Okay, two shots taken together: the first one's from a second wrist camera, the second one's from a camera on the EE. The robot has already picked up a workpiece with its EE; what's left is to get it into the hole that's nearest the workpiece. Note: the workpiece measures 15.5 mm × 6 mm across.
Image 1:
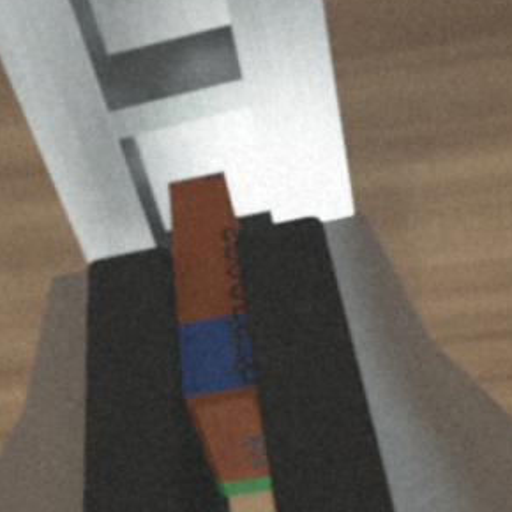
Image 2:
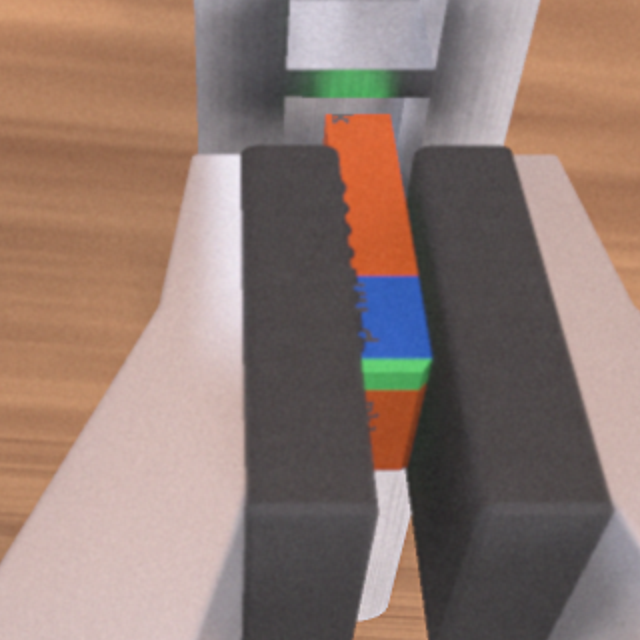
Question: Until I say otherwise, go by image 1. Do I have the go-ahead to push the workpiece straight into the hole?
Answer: Yes. It's lined up and straight, so slide it straight in.
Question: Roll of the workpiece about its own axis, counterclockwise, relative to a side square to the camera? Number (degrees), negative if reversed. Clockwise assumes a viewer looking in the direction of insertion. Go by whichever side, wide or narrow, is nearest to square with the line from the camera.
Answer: 7
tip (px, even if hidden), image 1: [211, 225]
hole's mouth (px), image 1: [206, 207]
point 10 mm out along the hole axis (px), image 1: [215, 274]
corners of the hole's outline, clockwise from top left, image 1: [117, 139], [249, 108], [285, 268], [171, 291]
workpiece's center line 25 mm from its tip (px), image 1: [234, 413]
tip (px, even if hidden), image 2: [350, 168]
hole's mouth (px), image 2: [347, 184]
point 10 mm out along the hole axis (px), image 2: [356, 260]
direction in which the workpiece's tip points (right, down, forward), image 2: [0.00, -0.69, 0.72]
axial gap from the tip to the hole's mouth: 0.2 mm
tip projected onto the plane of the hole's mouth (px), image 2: [350, 167]
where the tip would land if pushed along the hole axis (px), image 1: [210, 223]
